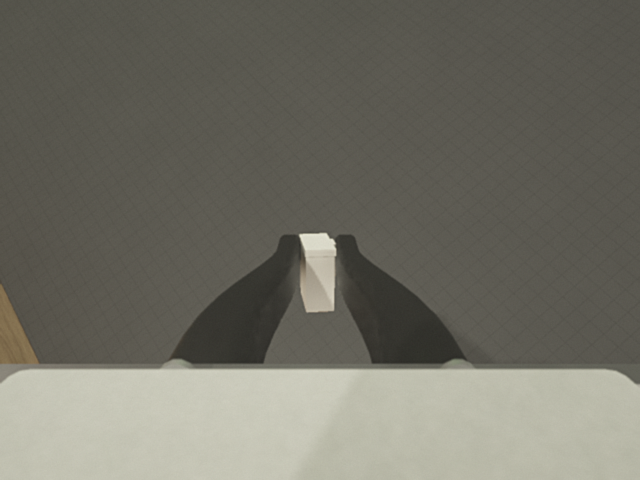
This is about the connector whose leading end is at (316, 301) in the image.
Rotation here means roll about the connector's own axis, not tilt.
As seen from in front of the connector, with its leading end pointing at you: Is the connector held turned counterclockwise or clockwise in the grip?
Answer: Clockwise
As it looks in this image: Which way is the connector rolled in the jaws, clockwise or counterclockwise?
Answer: Counterclockwise
